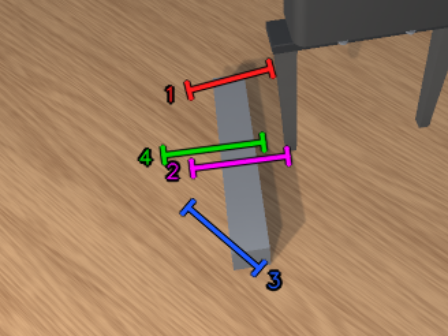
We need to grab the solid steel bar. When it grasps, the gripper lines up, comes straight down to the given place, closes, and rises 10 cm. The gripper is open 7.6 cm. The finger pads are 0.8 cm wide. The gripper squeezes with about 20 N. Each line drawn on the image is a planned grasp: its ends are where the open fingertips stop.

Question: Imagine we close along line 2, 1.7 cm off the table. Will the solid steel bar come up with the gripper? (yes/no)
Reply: yes
